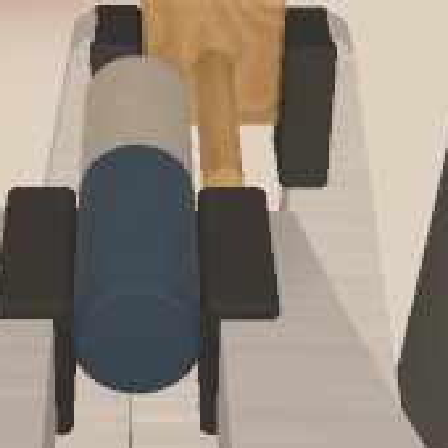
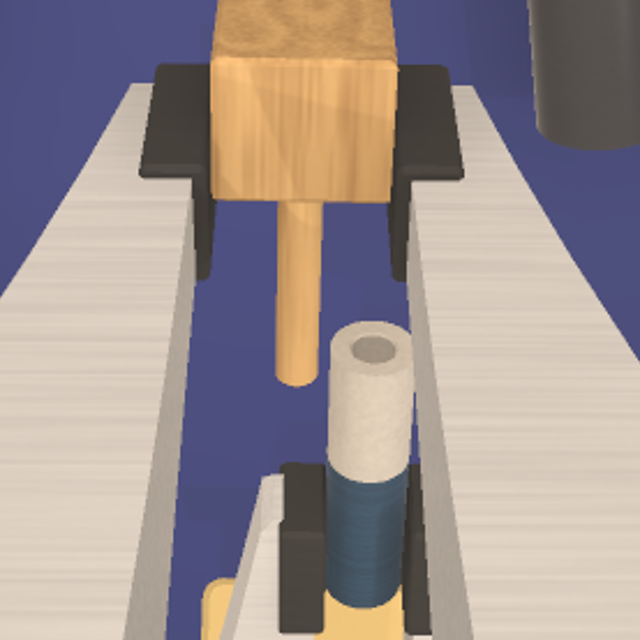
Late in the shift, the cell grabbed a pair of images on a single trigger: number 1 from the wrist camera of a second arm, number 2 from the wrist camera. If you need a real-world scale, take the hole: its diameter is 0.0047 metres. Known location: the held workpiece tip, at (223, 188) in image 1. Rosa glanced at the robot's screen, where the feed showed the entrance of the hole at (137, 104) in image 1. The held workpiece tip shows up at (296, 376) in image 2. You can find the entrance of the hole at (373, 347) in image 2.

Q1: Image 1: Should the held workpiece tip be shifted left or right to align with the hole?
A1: Left
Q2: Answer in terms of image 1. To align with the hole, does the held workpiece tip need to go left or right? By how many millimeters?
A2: Left, 8 mm
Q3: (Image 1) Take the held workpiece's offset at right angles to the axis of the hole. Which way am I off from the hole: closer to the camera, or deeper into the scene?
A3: Deeper into the scene.
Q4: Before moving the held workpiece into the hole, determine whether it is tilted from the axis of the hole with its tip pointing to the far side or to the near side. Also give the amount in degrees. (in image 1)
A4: Far side, 2 degrees
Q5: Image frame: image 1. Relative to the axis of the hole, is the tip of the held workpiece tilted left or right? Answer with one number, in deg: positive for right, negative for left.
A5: 0
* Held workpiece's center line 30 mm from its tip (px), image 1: (210, 42)
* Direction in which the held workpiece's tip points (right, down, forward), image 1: [0.02, 0.59, -0.80]
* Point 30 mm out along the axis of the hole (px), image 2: (386, 104)
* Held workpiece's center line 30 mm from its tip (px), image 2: (302, 105)
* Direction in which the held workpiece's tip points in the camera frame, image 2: [-0.03, 0.85, 0.52]
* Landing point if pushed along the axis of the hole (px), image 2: (295, 426)
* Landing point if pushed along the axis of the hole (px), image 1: (226, 224)
